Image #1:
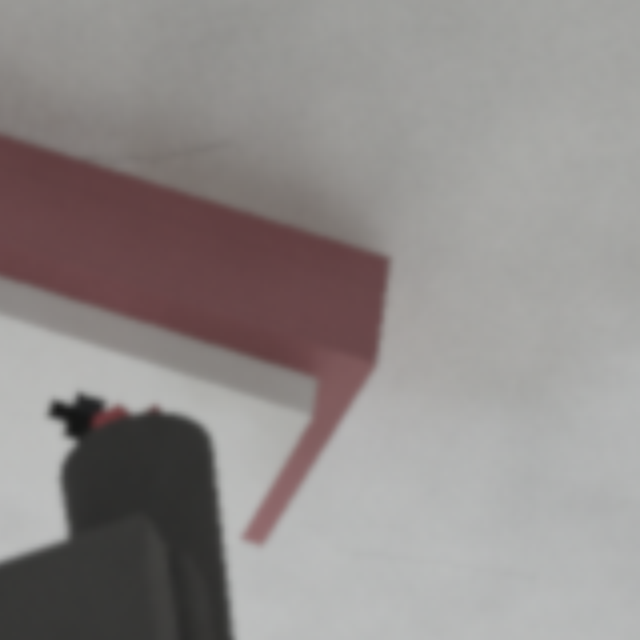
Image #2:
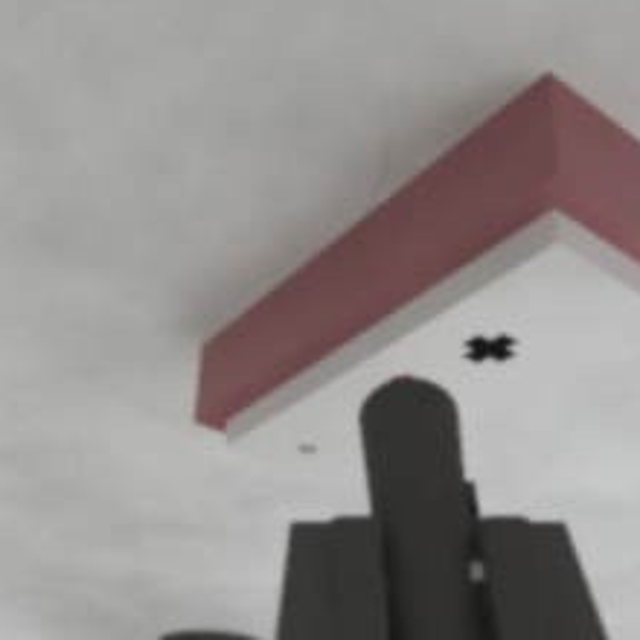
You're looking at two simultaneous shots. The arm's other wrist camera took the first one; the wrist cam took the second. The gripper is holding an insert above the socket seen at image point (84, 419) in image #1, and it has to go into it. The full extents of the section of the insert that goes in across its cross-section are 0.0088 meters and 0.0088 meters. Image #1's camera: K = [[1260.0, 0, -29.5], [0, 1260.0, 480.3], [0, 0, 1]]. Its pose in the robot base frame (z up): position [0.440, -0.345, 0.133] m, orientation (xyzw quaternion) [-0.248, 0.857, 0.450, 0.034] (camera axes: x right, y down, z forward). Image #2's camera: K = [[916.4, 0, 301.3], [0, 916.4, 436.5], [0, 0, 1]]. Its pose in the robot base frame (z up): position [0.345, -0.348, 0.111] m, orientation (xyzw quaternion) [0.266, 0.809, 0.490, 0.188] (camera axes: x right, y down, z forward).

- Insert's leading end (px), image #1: (131, 431)
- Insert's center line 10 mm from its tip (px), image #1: (140, 500)
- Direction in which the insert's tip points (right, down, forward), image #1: [0.00, -0.72, 0.69]
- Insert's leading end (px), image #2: (406, 395)
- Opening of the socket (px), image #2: (489, 349)
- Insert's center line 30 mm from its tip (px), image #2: (425, 566)
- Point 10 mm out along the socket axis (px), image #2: (492, 400)
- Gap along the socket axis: 20 mm
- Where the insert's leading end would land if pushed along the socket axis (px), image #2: (405, 283)
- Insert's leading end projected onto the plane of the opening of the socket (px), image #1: (167, 305)
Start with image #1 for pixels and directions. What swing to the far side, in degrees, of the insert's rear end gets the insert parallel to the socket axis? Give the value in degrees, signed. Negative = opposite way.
7.7
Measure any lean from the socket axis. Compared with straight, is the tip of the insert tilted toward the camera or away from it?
The tip is tilted 7.7° away from the camera.
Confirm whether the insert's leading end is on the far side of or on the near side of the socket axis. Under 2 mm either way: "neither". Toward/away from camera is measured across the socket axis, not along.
Near side
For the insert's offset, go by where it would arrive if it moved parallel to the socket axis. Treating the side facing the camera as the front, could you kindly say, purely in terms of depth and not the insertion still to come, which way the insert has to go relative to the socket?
Toward the back
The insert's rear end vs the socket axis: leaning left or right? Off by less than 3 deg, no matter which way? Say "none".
Right
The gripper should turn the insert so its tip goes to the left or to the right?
So the tip goes to the right.
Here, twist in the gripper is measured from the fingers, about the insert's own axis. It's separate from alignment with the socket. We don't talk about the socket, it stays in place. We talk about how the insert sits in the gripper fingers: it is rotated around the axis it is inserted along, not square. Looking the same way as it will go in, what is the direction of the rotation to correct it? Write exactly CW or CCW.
CW
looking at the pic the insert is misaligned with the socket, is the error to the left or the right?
to the right
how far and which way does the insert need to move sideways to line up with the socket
6 mm left
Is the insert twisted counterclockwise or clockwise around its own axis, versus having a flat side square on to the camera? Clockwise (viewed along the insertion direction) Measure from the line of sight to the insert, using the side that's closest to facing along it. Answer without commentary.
Counterclockwise
